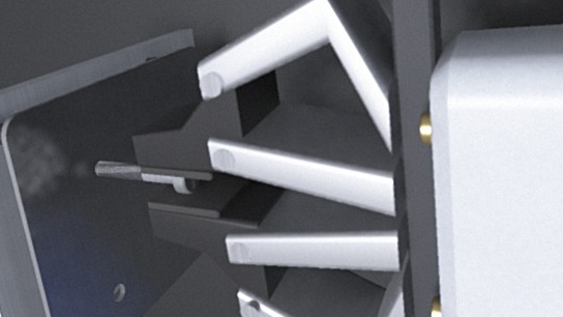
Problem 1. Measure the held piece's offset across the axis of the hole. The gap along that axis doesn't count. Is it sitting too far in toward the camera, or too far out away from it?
Too far in toward the camera
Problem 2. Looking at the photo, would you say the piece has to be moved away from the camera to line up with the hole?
Yes
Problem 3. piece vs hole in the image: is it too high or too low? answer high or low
high
